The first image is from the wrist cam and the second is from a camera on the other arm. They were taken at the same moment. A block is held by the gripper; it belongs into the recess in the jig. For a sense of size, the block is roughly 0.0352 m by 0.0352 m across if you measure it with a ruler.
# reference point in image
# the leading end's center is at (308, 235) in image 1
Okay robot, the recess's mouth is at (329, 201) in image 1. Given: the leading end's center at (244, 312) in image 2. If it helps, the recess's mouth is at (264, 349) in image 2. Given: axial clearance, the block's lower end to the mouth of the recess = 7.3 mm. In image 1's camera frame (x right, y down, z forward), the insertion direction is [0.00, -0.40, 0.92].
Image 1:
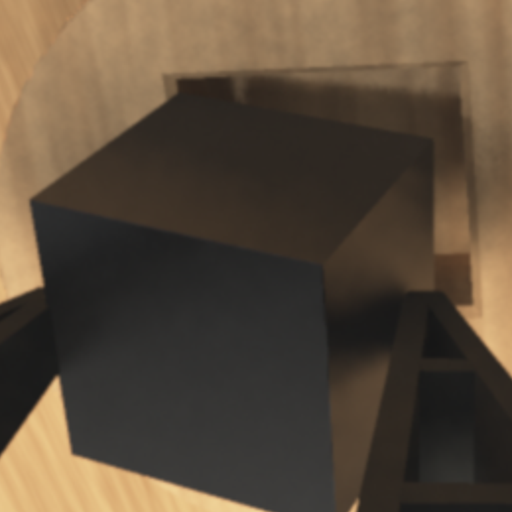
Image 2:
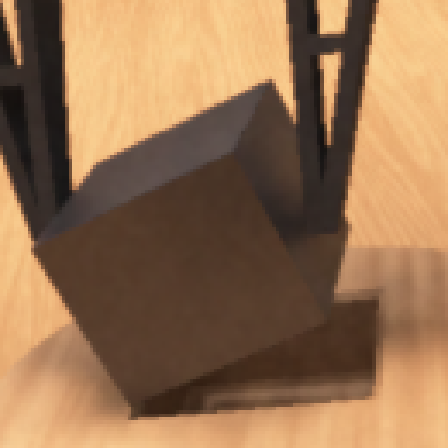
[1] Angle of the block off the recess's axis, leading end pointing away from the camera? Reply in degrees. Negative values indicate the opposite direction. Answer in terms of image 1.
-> -6.0
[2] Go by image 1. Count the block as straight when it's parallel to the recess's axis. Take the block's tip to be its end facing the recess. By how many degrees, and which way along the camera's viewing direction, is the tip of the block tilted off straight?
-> 6.0° toward the camera
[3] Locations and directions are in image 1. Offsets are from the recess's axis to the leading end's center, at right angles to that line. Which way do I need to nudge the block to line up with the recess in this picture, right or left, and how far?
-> Right, 2 mm
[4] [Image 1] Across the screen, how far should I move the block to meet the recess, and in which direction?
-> 2 mm to the right
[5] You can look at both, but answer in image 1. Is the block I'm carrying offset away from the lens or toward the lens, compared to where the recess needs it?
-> It's offset away from the lens.
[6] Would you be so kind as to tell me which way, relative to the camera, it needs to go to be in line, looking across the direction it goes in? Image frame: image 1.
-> Toward the camera
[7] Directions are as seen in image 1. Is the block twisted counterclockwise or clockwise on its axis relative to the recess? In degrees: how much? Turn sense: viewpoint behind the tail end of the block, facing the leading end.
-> 3.5° clockwise
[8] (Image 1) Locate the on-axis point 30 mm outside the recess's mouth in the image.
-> (299, 333)
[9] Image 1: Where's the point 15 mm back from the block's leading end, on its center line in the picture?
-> (250, 298)
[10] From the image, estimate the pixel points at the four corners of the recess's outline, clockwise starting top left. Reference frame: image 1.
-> (173, 82), (459, 70), (473, 310), (212, 321)
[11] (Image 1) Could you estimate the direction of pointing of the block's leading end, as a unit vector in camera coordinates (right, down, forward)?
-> [0.34, -0.39, 0.86]
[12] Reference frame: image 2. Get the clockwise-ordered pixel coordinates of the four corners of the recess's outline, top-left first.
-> (173, 311), (377, 291), (373, 394), (136, 415)
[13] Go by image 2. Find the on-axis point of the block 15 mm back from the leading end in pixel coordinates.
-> (199, 234)
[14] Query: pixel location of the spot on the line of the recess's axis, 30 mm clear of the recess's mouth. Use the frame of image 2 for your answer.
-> (236, 177)
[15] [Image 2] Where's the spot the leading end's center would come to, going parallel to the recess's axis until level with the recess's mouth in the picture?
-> (252, 352)
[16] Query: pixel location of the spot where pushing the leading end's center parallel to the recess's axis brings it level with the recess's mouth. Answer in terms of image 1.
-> (315, 207)
